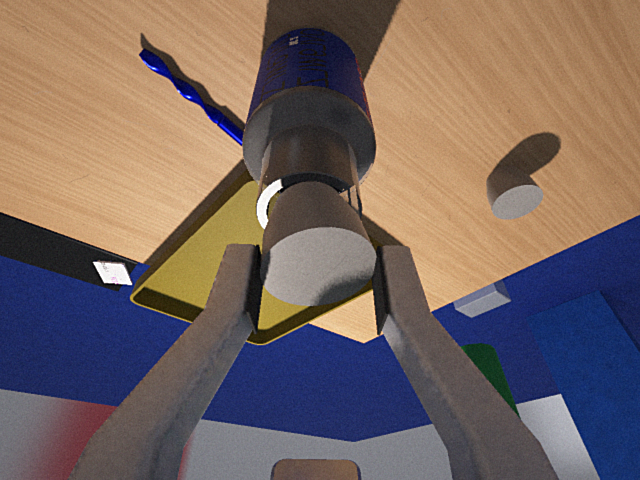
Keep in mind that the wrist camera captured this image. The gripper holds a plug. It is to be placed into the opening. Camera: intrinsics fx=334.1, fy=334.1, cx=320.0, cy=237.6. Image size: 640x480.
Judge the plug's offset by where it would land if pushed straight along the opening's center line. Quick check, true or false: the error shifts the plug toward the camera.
True

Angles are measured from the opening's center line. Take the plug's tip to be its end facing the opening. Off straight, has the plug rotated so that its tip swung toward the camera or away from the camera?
Away from the camera

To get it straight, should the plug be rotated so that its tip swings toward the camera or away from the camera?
Toward the camera

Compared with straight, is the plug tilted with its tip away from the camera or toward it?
It's tilted with its tip away from the camera.

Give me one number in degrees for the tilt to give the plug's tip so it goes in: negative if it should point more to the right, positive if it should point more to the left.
-7°

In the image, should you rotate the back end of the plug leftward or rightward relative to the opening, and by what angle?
Leftward, 7°

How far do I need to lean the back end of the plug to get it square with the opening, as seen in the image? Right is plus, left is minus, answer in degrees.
-7°
